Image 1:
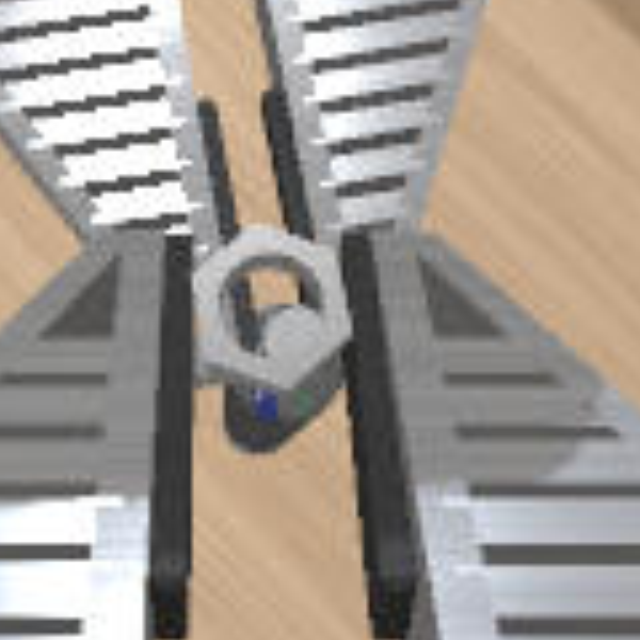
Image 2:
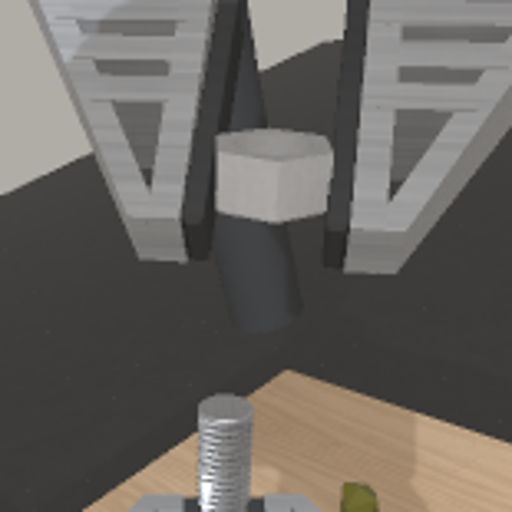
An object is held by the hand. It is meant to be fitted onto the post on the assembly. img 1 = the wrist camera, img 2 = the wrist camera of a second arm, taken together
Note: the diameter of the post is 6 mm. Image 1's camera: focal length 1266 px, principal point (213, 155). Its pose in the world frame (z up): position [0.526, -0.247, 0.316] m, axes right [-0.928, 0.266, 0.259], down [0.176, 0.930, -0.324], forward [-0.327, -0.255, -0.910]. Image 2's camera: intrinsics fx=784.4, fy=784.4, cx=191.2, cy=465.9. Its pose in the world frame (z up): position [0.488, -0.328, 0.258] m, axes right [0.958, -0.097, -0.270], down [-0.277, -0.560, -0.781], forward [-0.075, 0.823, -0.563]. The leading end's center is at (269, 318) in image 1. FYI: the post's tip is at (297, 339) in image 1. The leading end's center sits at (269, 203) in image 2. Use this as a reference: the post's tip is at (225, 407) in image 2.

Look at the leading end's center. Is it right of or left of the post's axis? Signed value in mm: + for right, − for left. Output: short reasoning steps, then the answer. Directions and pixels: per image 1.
Leading end at (269, 318), post at (297, 339)
Gap along the axis ≈ 20.7 mm
Pushed straight on, it lands at (259, 352)
Its miss has a component of 38.9 px left
Scale that way ≈ 11.88 px/mm
Offset = 38.9 / 11.88 = 3.3 mm
So: -3.3
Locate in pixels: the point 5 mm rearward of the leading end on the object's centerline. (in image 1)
(270, 304)
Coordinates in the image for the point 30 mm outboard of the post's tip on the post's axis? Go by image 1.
(328, 278)
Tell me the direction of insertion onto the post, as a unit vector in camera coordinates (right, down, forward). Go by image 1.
[0.00, 0.26, 0.96]
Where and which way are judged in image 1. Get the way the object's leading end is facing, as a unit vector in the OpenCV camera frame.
[0.02, 0.30, 0.95]
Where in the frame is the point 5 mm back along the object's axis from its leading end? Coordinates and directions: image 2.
(273, 145)
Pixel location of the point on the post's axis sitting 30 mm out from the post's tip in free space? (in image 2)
(234, 90)
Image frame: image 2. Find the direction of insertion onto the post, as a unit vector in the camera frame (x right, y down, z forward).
[0.00, 0.83, 0.56]
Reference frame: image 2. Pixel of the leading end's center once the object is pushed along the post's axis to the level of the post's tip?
(258, 404)
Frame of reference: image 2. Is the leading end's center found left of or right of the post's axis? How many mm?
3.4 mm right
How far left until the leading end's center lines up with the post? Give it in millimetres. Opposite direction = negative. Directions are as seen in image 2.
+3.4
